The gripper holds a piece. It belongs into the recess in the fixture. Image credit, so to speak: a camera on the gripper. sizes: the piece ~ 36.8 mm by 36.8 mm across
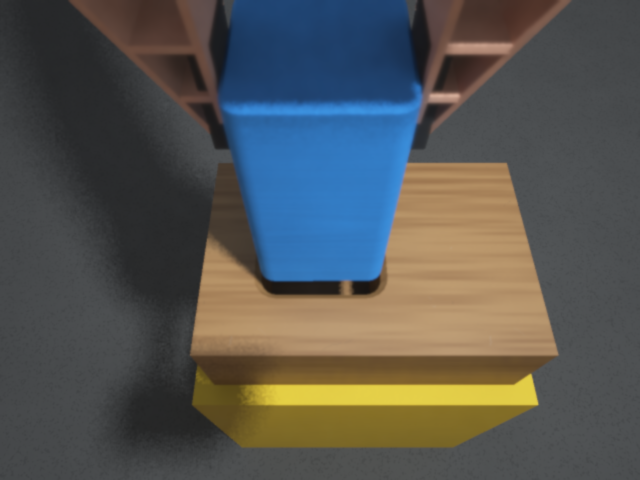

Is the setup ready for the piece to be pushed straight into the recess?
Yes. It's lined up and straight, so slide it straight in.
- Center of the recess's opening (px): [320, 239]
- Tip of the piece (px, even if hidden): [320, 230]
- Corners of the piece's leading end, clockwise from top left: [269, 187], [372, 186], [378, 279], [263, 279]
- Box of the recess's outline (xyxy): [259, 193, 382, 292]
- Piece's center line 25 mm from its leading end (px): [320, 182]
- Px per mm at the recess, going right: 3.0
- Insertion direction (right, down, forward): [0.00, 0.51, 0.86]
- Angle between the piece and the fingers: 1 deg
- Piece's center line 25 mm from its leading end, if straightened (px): [321, 182]
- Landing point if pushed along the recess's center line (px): [320, 241]
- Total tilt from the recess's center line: 0 deg
